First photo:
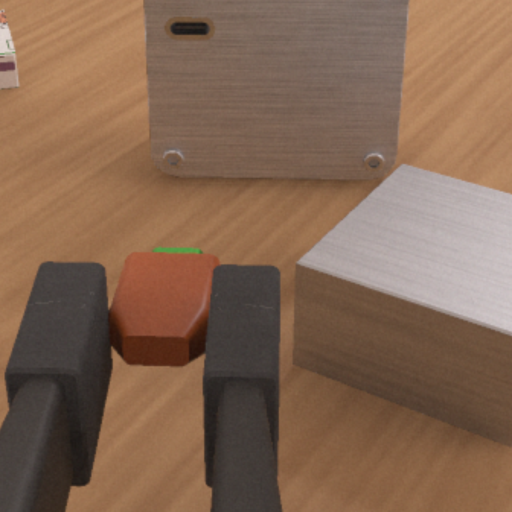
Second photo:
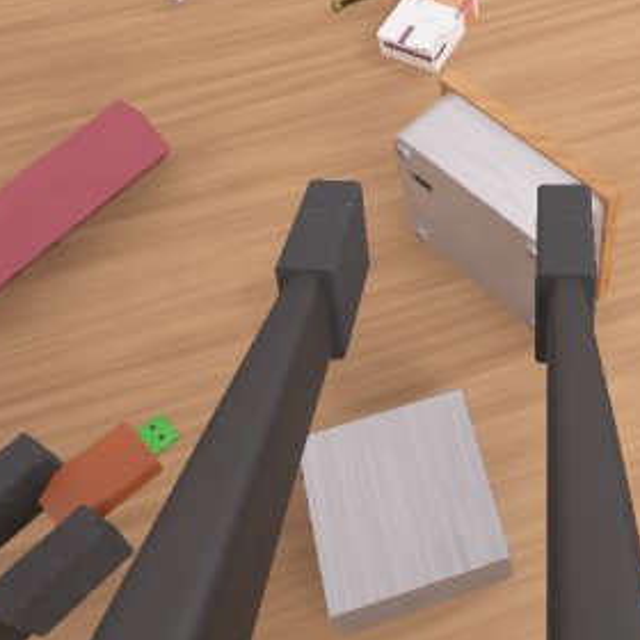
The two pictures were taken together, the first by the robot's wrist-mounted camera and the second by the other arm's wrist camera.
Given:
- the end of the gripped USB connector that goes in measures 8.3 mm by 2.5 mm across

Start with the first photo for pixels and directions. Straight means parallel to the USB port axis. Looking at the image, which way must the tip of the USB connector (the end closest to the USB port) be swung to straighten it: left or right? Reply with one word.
left
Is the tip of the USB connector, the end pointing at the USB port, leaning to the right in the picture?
Yes
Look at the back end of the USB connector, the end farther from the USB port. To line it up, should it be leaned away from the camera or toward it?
Away
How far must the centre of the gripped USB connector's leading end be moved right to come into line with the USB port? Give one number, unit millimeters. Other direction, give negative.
-4.4
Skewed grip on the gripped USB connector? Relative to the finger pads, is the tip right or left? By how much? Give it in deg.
right, 1.0 degrees
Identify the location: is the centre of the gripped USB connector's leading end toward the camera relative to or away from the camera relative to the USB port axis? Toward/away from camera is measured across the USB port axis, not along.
away
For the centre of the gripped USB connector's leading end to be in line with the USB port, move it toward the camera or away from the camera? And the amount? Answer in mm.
toward, 1.6 mm
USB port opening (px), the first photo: (190, 28)
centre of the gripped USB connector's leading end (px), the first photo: (177, 254)
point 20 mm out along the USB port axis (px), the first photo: (183, 65)
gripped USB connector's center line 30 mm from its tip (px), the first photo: (156, 348)
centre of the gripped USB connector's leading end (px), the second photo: (170, 425)
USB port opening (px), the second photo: (421, 181)
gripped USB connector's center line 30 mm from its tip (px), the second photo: (53, 514)
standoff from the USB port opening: 88.7 mm
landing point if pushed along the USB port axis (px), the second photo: (432, 193)
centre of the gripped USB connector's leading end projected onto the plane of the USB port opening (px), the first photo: (208, 38)
